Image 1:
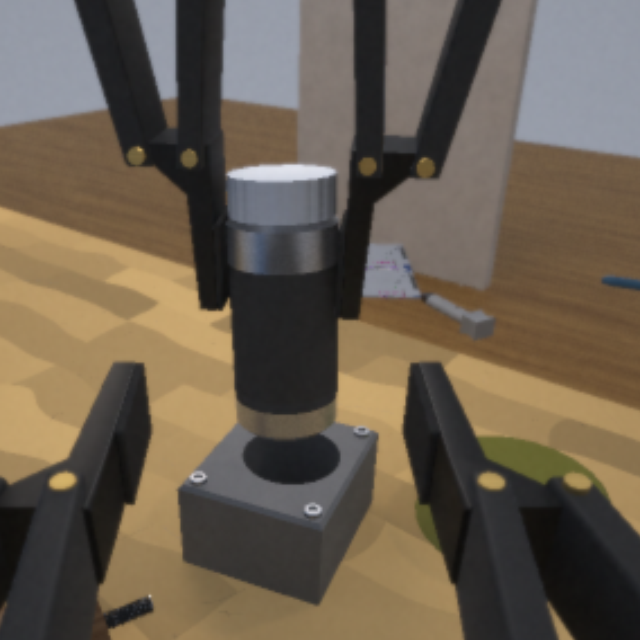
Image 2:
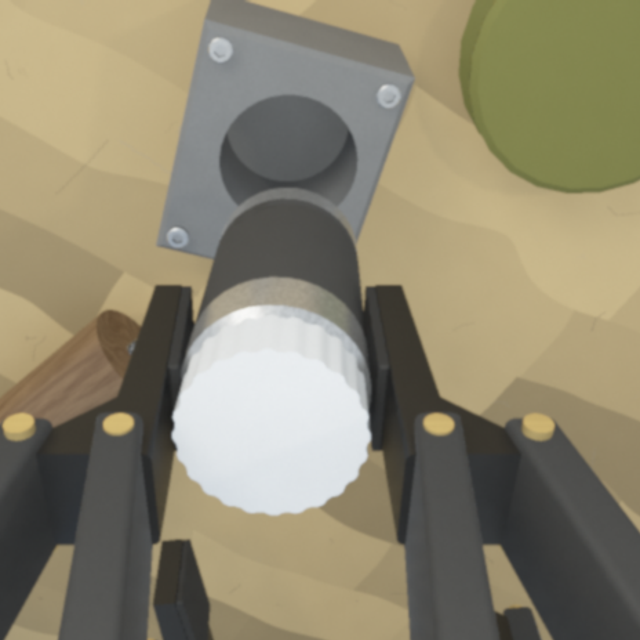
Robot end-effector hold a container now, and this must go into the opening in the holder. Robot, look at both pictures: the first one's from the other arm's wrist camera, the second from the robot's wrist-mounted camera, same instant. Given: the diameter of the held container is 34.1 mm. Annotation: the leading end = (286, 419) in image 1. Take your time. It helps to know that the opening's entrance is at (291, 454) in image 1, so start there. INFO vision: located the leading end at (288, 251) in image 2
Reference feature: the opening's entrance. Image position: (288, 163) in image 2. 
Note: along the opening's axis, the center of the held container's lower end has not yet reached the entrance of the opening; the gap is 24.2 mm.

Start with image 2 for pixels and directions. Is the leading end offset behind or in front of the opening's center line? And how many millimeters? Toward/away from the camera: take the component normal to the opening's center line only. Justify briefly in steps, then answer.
Image 2: leading end at (288, 251), opening at (288, 163)
Image 1: leading end at (286, 419), opening at (291, 454)
Let g be the gap along the axis, d the offset away from image 2's camera, and s the offset to the right in image 2
s ≈ -0.6 mm
In image 2 it looks 21.4 mm out along the axis: 0.36 g + 0.93 d = 21.4
In image 1 it looks 11.9 mm out along the axis: 0.82 g - 0.58 d - 0.05 s = 11.9
Solving: g = 24.1 mm, d = 13.7 mm
Final answer: Behind, 13.7 mm

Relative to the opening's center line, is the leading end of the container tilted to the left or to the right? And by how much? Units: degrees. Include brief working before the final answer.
Leading end at (288, 251)
50 mm back along its center line: (279, 346)
If it were straight, that would be at (290, 366)
The difference has a component of 10.7 px to the left
At about 5.07 px/mm, that's 10.7 / 5.07 = 2.1 mm
Its rear end leans asin(2.1 / 50) = 2° that way, so its leading end points to the right
Final answer: Right, 2°

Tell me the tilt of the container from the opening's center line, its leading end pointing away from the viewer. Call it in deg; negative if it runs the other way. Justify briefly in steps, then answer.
If it were straight, the container would be seen about 27° from end-on
It's seen about 22° from end-on
Its rear end leans 27 - 22 = 5° toward the viewer, so its leading end points away from the viewer
Final answer: 5
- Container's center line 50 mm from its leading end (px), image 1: (283, 276)
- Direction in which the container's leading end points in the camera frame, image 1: [0.02, 0.90, 0.43]
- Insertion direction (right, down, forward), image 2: [0.00, -0.53, 0.85]
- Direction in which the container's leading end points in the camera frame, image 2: [0.04, -0.46, 0.89]
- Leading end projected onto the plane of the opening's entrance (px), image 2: (287, 211)
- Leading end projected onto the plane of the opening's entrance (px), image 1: (285, 476)

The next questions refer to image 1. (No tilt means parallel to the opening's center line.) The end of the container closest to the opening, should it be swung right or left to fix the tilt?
It should be swung left.

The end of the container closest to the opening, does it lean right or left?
It leans right.

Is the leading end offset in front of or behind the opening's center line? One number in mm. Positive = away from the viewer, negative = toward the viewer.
-13.5
